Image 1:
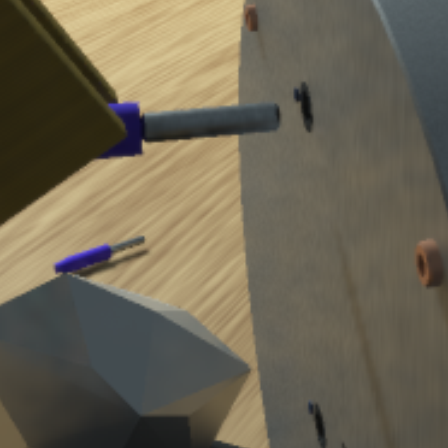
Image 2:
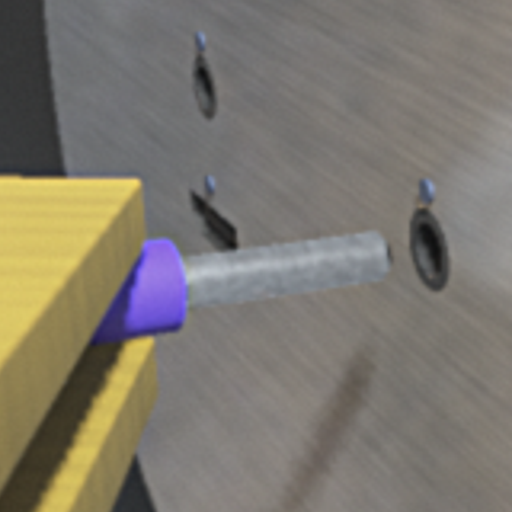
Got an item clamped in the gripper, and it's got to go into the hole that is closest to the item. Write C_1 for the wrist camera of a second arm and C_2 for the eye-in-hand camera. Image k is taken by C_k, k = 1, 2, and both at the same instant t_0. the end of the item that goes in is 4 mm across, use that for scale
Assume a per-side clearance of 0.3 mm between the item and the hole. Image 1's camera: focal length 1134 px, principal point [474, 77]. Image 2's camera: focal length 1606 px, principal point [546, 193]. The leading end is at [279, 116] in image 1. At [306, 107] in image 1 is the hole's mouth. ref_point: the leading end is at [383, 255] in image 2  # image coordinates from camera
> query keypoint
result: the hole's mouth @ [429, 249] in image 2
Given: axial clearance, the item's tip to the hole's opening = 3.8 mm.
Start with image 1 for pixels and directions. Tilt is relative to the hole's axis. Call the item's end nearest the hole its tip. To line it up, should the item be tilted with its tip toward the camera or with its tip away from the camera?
Tilt it 4° with its tip away from the camera.
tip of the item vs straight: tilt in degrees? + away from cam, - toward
-4°
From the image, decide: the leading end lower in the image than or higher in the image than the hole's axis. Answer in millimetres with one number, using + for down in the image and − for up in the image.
1
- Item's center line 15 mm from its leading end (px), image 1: [164, 126]
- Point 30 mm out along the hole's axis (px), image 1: [73, 135]
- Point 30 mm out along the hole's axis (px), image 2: [64, 329]
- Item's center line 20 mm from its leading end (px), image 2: [143, 289]
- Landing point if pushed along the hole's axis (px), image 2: [424, 246]
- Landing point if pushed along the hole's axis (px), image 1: [306, 112]
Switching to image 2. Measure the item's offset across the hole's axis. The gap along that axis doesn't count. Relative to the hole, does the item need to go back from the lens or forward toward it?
Forward toward the lens, 1 mm.
